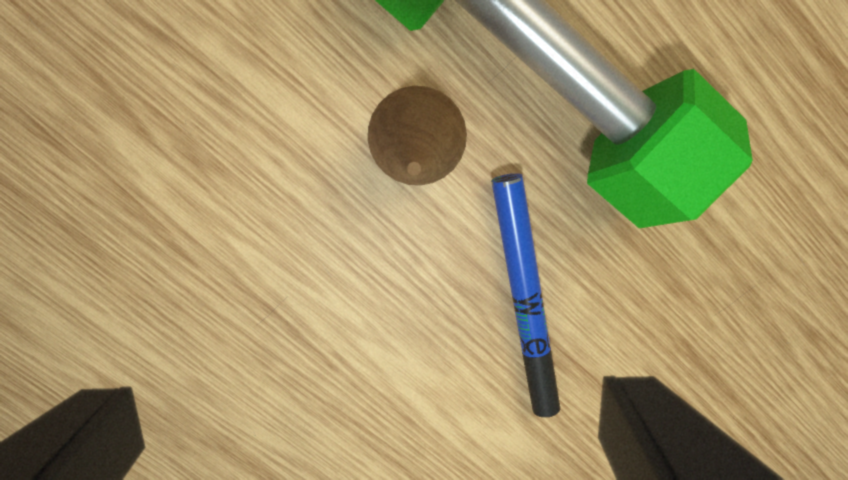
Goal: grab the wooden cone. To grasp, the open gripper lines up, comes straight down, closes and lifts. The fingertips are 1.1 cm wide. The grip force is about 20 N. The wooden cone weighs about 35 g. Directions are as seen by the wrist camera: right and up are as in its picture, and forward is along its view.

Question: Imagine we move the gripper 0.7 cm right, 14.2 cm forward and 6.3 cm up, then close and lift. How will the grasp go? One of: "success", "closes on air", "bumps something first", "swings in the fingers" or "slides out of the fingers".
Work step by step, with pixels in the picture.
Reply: Open fingertips: [333, 151] and [506, 146]
Their height above the table: 6.0 cm
Way in: clear.
The fingers overlap it by 1.9 cm from their tips.
Width at the pads: 1.5 cm
Once gripped, the pads press on it about 15° from head-on.
Weight: about 35 g
Center of mass: [416, 144], 0.3 cm horizontally from the middle of where it's gripped
The pads can hold that.
Answer: success
